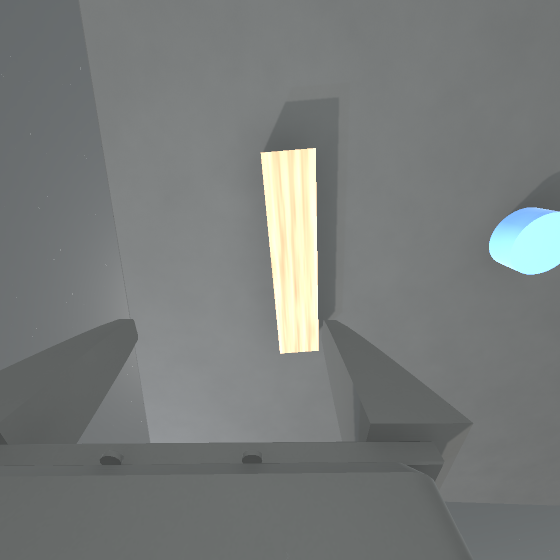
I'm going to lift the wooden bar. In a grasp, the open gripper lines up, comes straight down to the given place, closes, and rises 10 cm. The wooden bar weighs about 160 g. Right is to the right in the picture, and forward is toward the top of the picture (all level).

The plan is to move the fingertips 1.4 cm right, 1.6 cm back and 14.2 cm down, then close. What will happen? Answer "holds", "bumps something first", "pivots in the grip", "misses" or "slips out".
bumps something first

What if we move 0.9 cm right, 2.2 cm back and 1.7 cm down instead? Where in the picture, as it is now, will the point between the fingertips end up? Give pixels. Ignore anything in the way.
(252, 341)

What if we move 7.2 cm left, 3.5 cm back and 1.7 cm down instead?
(124, 360)

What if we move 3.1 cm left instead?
(170, 329)

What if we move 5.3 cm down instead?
(242, 284)

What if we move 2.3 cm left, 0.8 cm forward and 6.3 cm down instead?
(211, 267)

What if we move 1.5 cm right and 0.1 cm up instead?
(259, 329)

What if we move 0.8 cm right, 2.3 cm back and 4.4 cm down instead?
(254, 319)

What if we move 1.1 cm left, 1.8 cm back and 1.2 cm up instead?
(206, 372)
